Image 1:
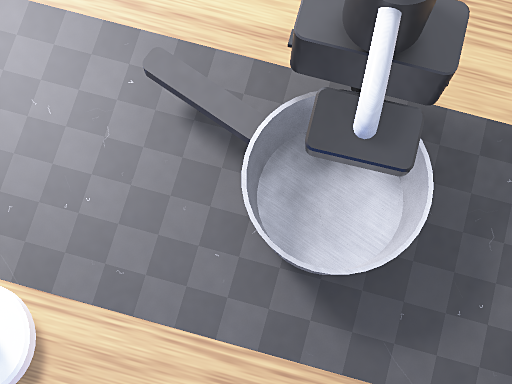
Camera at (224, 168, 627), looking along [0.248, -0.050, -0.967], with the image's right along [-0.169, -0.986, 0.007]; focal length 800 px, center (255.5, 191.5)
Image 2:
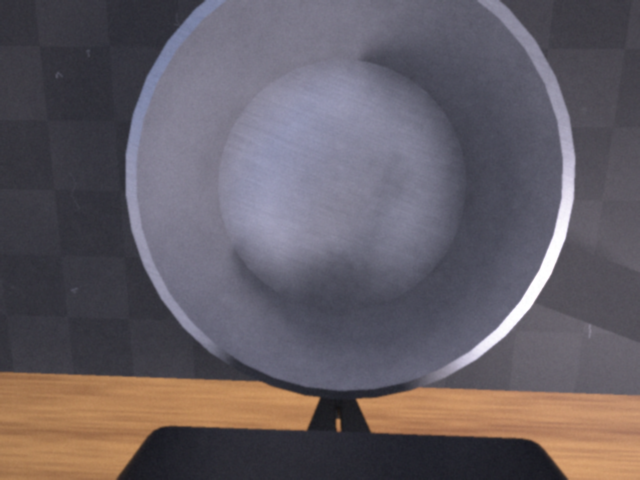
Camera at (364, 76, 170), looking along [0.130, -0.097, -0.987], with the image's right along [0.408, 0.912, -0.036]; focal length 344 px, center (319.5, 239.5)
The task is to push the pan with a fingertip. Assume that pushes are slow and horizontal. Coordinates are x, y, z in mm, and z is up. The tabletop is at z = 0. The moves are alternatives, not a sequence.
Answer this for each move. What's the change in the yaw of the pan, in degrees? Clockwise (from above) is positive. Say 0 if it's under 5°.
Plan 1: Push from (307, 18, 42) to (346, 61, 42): 0
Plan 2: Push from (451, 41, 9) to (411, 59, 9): 0
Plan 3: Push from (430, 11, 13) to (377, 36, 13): 17
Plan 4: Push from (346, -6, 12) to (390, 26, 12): -23
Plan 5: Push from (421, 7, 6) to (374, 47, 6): 11
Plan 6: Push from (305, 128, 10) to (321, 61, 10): -33
